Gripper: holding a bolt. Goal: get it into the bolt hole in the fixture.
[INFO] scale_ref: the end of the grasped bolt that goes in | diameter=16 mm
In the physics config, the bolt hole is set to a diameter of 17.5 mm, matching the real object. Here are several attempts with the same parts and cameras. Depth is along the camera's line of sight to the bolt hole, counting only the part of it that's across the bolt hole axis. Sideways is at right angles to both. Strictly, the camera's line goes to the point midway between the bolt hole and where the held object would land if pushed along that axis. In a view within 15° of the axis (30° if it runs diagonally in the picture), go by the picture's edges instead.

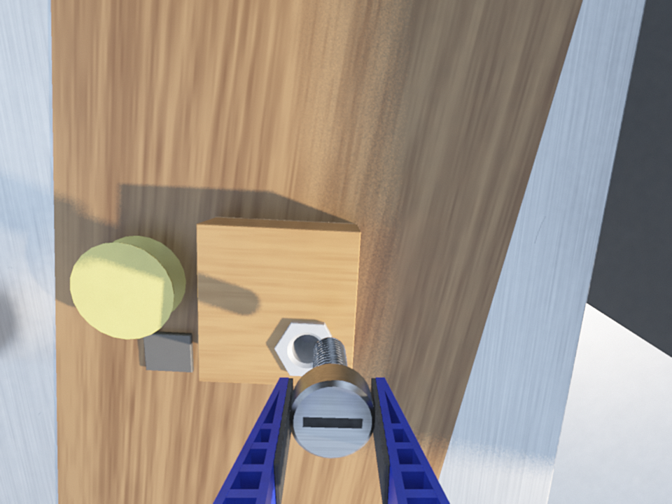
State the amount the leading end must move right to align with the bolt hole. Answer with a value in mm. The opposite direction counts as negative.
-11.7
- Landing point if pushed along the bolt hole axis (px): (329, 332)

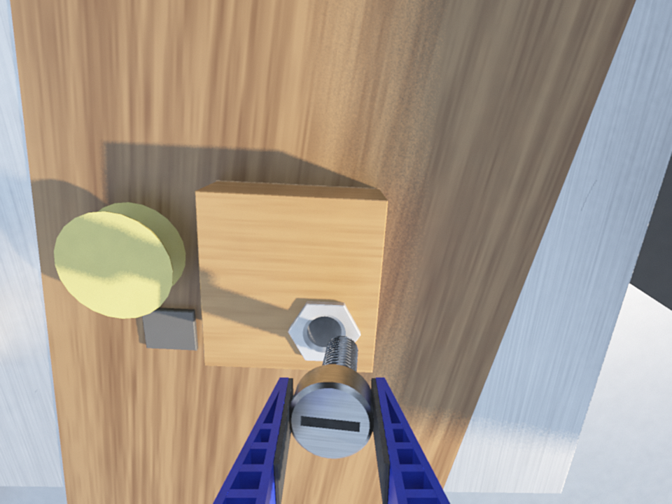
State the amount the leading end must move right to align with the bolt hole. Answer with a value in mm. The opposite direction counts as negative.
-8.9
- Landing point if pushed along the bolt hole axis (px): (342, 344)

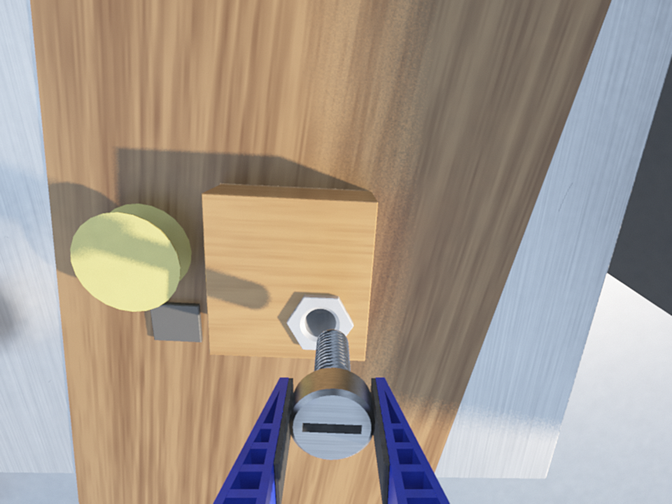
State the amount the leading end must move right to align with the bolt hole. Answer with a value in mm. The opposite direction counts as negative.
-6.6
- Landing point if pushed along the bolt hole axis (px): (332, 322)

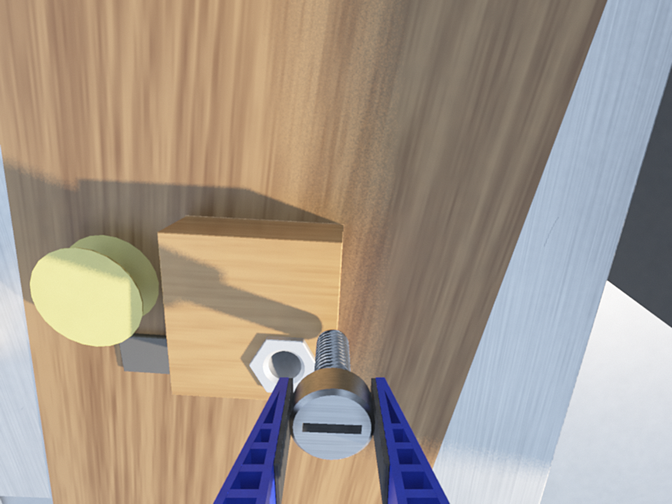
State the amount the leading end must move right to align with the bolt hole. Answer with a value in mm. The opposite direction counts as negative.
-21.7
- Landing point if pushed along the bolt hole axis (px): (332, 338)

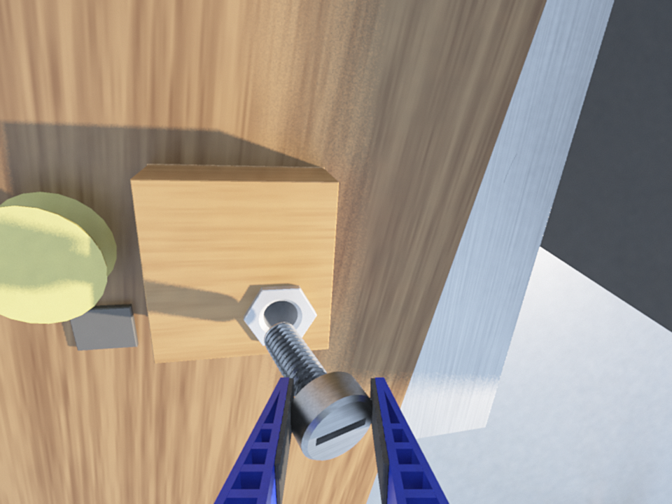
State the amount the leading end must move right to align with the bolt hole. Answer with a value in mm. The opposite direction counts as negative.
+2.4
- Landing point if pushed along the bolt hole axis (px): (276, 321)

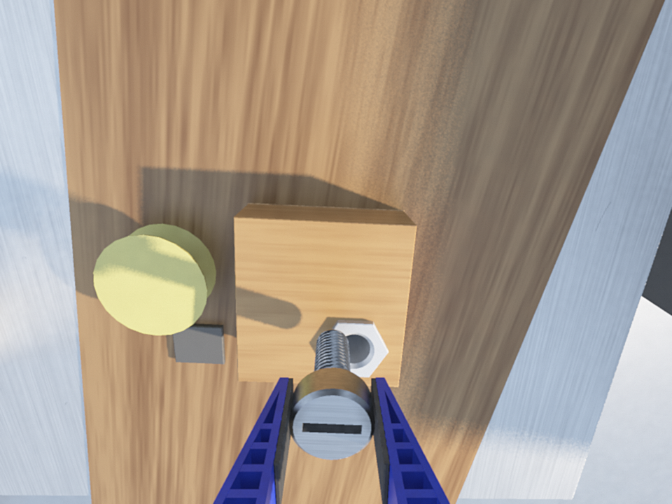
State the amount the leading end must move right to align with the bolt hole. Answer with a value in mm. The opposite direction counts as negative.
+10.6
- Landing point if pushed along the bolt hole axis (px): (332, 332)

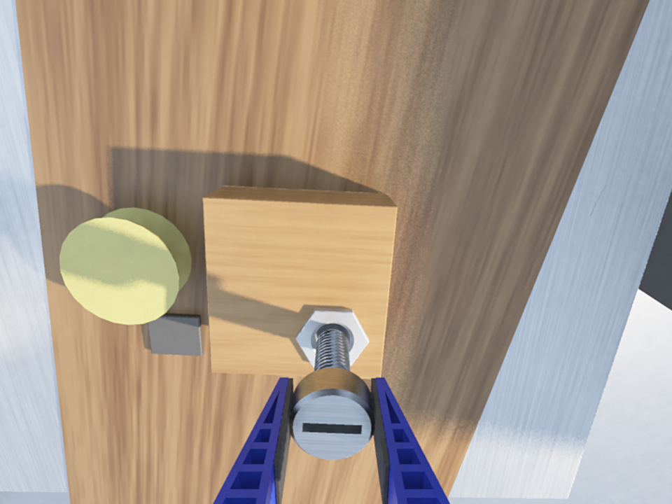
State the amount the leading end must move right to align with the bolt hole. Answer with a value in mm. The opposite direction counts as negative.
0.0
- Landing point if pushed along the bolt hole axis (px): (332, 340)

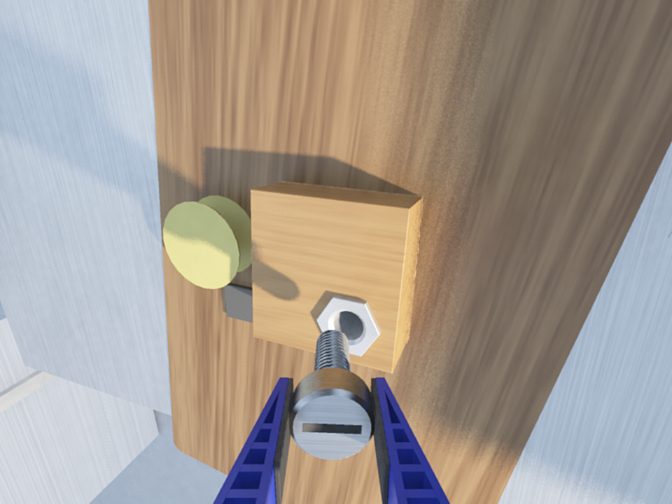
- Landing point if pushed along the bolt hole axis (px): (347, 324)
